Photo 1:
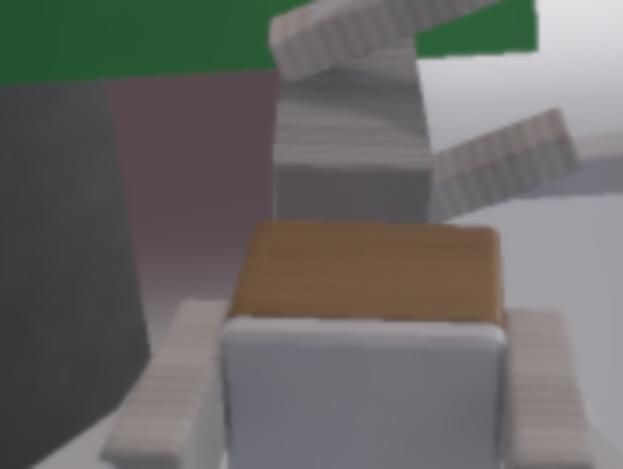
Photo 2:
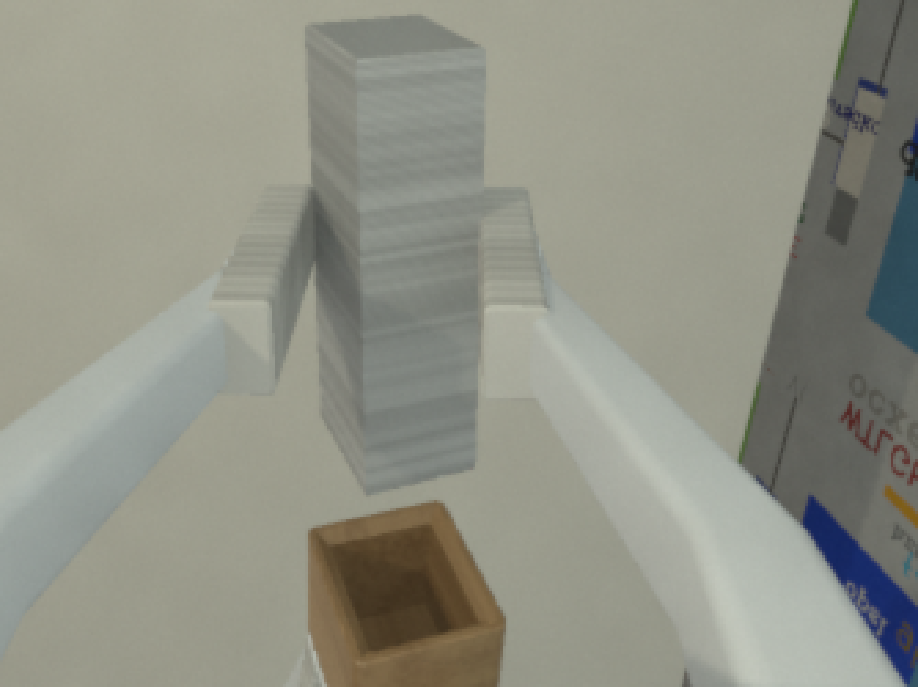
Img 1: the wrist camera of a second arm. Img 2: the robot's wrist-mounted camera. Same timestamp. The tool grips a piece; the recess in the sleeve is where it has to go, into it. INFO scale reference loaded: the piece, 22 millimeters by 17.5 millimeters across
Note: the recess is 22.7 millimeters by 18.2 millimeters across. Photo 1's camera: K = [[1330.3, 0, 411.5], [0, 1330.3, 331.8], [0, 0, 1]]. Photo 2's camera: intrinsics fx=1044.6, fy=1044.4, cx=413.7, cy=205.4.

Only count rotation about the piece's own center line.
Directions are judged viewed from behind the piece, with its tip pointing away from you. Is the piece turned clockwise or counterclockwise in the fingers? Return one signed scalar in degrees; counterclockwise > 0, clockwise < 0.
24
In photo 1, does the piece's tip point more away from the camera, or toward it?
toward
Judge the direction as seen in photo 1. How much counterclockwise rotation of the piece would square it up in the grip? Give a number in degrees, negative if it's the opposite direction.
24
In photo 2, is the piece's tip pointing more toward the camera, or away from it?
away
